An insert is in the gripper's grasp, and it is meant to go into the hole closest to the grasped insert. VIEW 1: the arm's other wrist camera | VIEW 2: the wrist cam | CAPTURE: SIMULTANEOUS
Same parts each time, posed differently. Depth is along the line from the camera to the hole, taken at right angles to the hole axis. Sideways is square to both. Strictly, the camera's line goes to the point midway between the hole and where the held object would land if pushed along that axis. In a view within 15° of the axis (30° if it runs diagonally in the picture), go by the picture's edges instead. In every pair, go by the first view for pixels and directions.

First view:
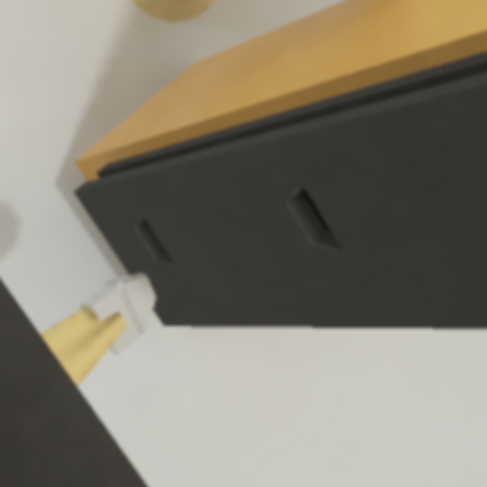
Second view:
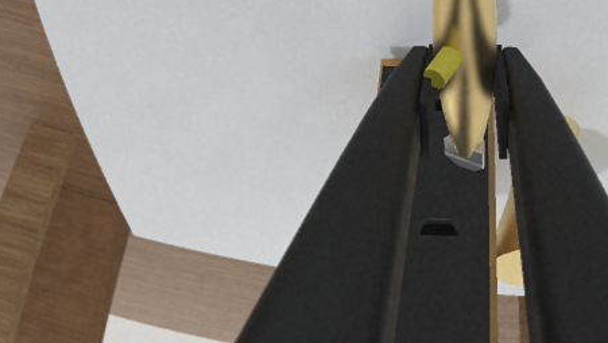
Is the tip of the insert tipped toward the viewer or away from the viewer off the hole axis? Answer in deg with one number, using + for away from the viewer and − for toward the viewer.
-8.0
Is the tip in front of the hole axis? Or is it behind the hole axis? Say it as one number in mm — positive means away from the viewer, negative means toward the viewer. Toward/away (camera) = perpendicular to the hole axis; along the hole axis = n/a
2.7
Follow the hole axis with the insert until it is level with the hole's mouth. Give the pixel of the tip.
(256, 183)

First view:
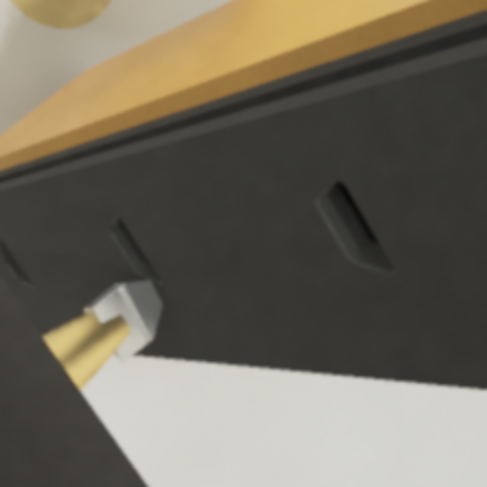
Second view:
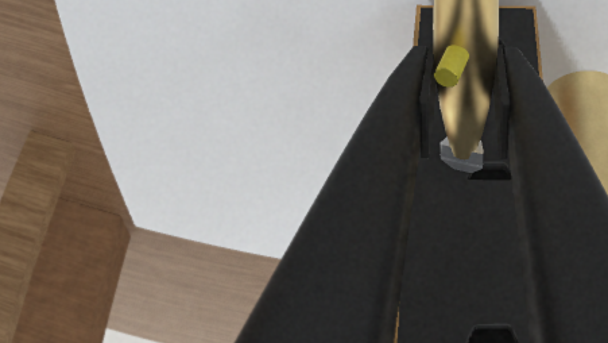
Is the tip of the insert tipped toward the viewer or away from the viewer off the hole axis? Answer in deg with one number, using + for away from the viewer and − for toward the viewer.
-7.7
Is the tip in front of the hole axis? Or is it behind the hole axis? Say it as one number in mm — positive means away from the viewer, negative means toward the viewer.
2.6
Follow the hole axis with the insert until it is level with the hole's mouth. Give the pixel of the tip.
(154, 289)
